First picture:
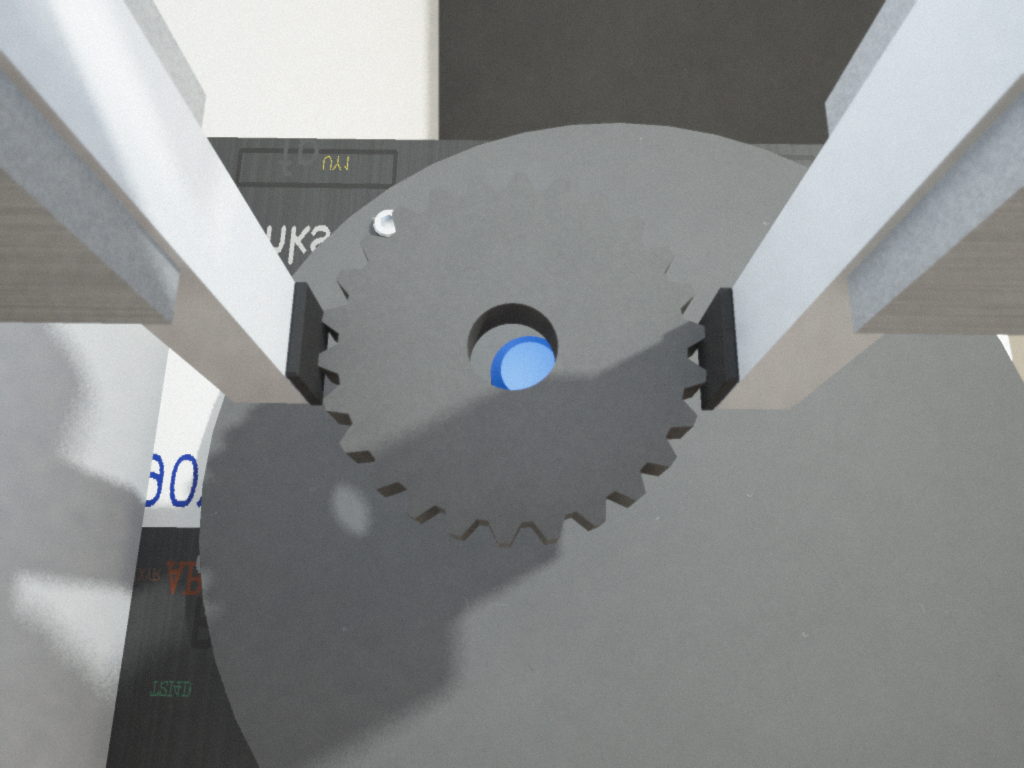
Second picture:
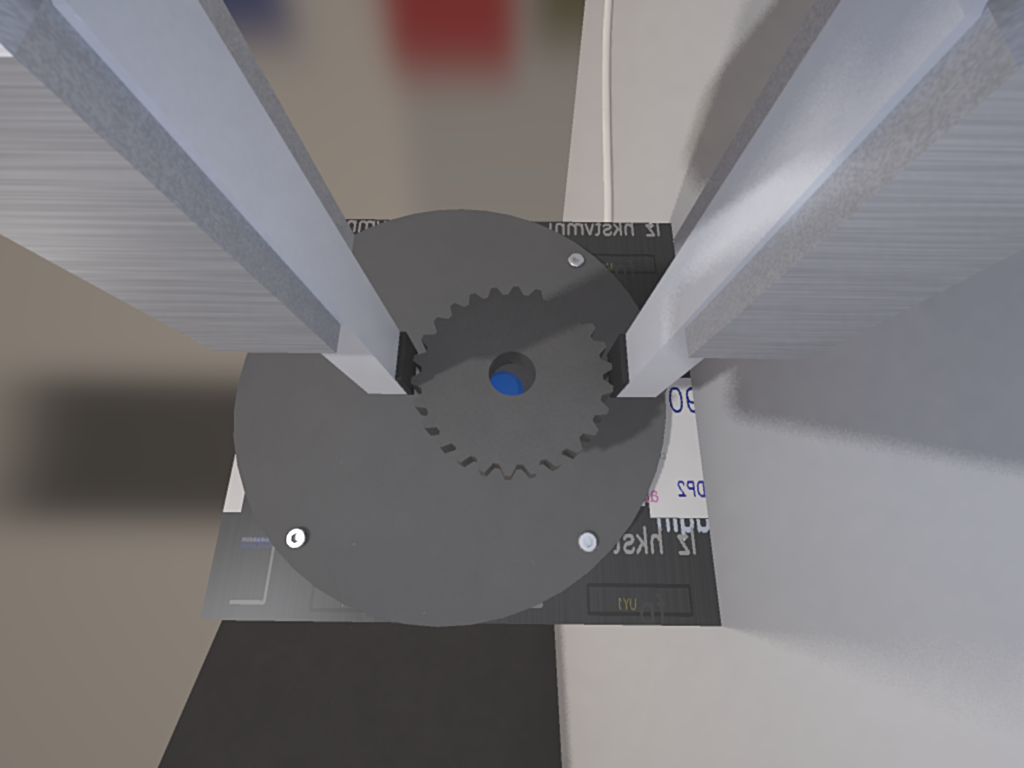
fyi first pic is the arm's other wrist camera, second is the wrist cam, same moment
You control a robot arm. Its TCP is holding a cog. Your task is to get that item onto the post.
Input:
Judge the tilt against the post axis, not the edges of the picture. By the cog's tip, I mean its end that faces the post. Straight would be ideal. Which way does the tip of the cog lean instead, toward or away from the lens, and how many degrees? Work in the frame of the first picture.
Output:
Away from the lens, 2°
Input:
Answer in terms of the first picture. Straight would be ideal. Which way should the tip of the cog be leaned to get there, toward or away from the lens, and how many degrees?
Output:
Toward the lens, 2°
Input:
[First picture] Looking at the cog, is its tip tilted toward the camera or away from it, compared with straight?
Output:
away
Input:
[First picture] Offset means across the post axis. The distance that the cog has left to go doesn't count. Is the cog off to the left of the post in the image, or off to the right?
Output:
It's off to the left.
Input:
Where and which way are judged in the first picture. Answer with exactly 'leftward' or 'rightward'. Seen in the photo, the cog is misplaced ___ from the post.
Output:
leftward
